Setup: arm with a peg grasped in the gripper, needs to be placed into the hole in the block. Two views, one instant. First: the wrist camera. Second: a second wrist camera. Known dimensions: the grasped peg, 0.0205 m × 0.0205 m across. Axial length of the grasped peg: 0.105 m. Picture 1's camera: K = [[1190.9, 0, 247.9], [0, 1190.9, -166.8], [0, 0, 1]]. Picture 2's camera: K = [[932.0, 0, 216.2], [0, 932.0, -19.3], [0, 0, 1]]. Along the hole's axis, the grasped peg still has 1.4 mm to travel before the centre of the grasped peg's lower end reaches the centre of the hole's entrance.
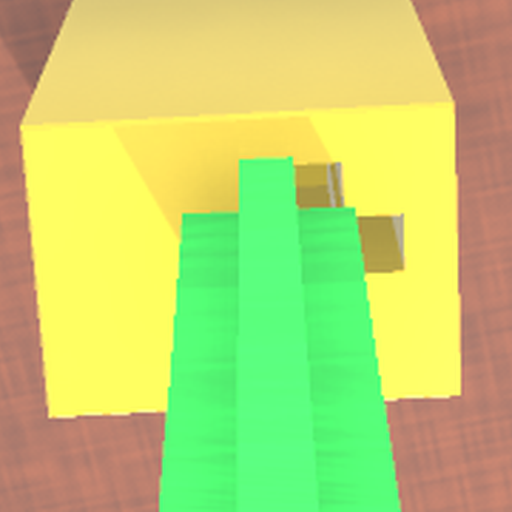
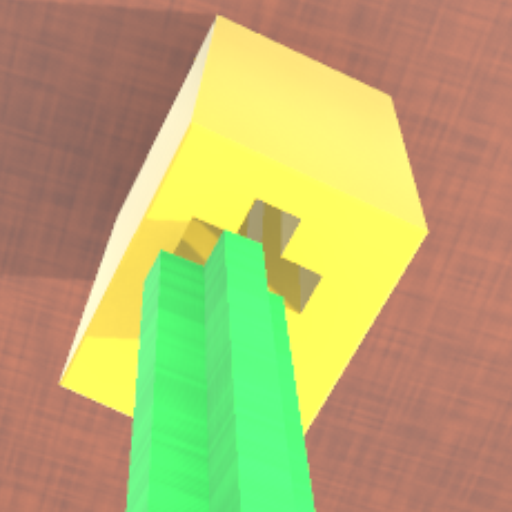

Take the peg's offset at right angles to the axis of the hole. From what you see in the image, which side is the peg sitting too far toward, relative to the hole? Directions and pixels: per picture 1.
The left
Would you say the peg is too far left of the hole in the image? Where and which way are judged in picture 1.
Yes
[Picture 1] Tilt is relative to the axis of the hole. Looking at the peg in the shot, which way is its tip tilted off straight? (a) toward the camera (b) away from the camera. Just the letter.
a
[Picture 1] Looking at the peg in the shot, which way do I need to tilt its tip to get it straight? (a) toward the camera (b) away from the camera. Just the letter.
b
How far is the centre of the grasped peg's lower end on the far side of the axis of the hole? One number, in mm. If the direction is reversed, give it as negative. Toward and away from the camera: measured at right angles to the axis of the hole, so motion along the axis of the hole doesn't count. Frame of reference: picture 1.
-3.2
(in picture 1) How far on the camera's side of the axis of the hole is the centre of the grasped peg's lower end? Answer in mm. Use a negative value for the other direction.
3.2
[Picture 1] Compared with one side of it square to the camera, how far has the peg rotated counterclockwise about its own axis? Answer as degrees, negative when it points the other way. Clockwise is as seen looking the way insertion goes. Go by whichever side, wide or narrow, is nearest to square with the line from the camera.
1
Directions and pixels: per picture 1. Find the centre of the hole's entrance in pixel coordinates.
(314, 247)
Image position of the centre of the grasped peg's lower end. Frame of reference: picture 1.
(269, 232)
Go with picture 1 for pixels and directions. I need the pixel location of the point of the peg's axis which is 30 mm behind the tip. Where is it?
(276, 428)
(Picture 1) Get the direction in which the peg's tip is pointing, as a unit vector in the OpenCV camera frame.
[0.00, -0.30, 0.95]
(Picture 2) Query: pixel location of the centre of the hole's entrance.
(247, 265)
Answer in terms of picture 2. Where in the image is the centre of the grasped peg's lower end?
(213, 289)
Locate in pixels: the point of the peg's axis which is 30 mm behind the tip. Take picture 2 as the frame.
(219, 444)
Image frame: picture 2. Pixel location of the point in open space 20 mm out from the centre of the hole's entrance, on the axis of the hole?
(240, 350)
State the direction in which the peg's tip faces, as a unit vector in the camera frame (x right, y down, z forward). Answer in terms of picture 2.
[-0.03, -0.32, 0.95]
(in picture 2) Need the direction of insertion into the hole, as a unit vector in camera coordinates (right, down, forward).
[0.07, -0.26, 0.96]
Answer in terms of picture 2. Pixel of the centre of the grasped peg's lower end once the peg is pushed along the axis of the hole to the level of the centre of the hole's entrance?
(214, 284)
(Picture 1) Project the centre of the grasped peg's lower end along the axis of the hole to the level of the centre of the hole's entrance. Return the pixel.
(269, 226)
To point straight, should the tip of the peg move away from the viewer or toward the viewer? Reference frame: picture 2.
away
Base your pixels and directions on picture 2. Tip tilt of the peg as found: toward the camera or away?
As found, the tip is tilted 3° toward the camera.
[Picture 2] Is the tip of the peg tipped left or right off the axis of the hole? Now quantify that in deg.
left, 6°
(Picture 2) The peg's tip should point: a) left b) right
b
